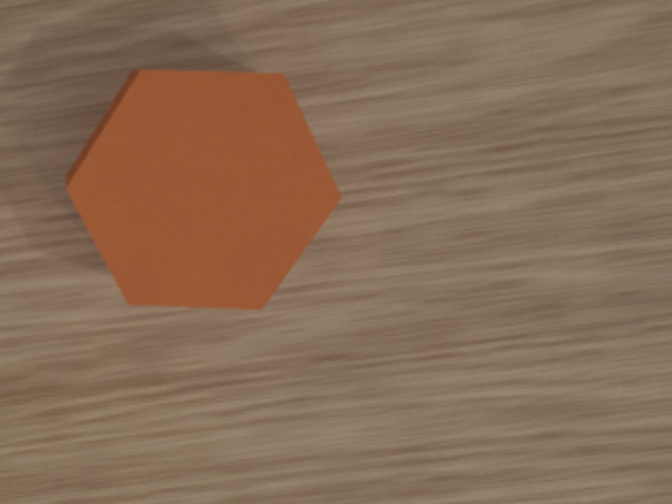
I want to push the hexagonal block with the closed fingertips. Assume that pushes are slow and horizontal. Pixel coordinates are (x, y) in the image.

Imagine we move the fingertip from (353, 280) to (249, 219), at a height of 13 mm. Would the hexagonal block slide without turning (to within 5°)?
Yes
